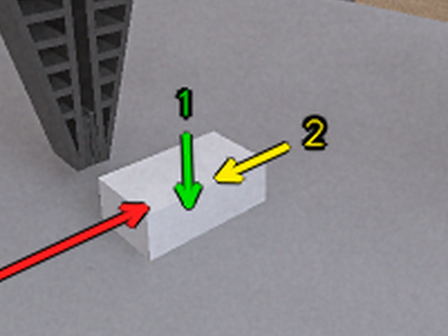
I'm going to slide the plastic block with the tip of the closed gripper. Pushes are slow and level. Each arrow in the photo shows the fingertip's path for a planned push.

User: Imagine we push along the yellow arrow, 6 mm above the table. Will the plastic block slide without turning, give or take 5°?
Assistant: Yes.

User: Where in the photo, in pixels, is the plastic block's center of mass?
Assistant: [185, 189]

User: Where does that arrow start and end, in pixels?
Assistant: From [286, 146] to [219, 177]
